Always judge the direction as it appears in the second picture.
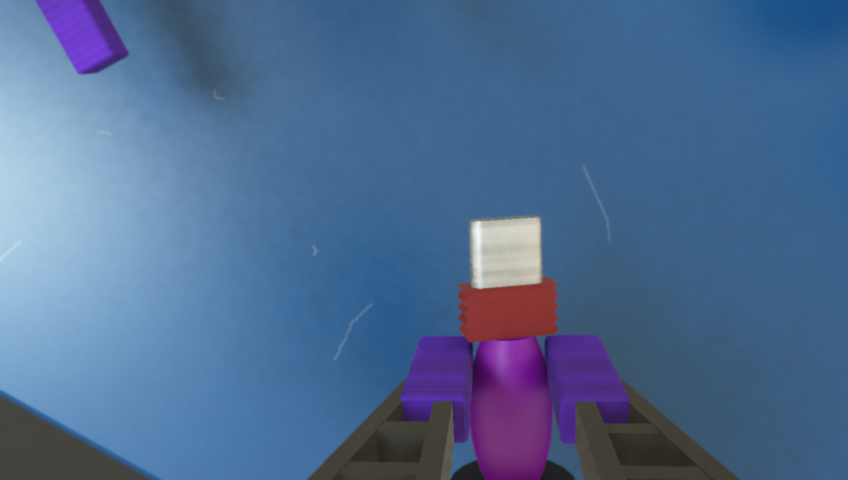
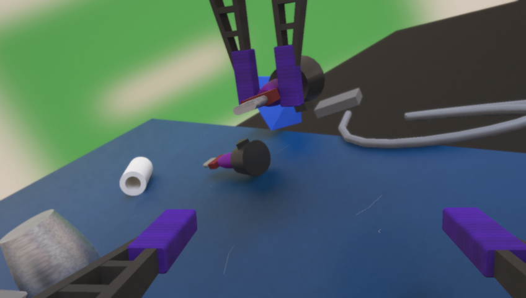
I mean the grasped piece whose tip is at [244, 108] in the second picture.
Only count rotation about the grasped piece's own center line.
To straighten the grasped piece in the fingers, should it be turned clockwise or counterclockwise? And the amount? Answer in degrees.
clockwise, 15°
